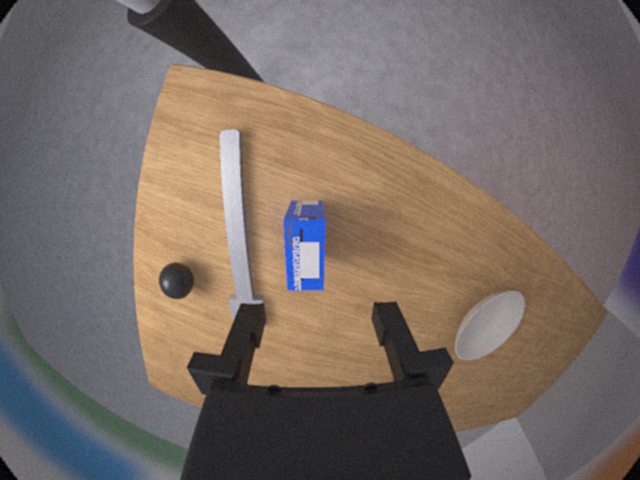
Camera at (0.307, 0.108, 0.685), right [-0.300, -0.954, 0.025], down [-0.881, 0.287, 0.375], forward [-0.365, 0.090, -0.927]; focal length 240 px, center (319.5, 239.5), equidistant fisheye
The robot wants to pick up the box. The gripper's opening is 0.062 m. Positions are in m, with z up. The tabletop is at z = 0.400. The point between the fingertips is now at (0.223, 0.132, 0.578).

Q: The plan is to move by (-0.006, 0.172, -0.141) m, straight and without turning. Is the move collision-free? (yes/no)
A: no

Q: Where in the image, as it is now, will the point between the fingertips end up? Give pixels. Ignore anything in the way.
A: (192, 272)

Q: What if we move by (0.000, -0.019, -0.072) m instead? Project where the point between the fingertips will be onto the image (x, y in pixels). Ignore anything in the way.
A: (339, 250)

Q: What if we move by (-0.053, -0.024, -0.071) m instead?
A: (359, 298)

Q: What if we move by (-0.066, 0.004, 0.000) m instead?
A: (340, 375)

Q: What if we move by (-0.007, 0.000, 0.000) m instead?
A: (322, 320)
